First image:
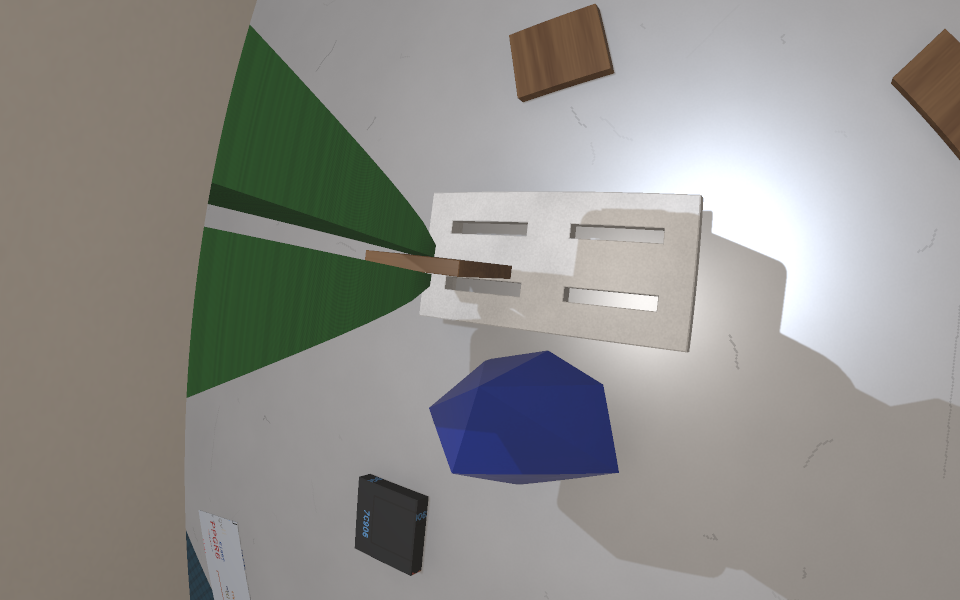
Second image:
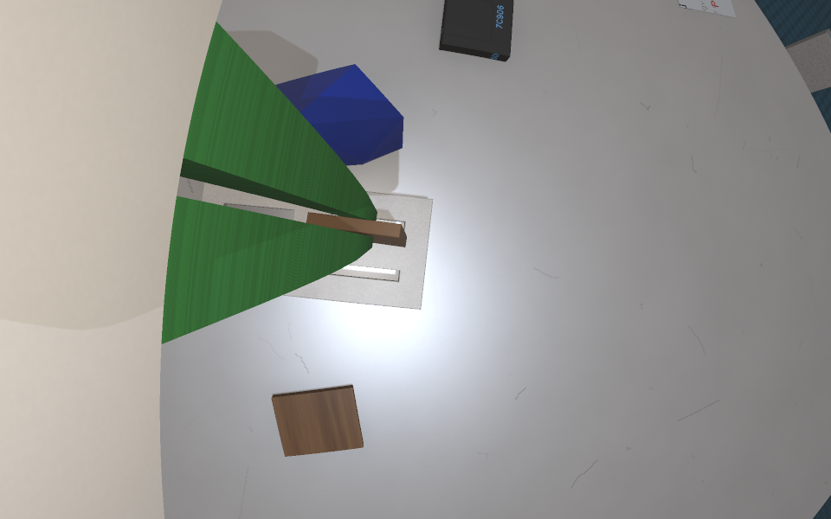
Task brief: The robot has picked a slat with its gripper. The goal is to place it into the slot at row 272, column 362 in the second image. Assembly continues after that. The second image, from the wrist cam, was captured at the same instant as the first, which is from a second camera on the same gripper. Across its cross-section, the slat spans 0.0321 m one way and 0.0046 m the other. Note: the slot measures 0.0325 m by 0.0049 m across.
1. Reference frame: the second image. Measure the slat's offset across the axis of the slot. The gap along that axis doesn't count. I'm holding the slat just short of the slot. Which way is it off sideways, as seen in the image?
Right.
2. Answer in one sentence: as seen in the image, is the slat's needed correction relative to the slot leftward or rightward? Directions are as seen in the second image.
Its needed correction is leftward.
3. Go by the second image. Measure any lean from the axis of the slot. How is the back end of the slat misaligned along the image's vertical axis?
Tilted up
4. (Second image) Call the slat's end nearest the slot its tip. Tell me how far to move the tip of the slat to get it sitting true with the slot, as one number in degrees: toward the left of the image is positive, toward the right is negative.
8°
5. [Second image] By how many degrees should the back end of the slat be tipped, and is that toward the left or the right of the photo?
8°, toward the right.
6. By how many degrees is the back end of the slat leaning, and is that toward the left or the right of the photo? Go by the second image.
8°, toward the left.
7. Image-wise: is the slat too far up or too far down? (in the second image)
Too far up
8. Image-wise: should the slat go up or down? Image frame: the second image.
Down
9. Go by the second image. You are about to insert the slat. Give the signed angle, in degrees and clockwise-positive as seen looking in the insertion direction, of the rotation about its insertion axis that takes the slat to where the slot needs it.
-2°
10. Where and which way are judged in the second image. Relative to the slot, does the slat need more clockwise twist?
No.
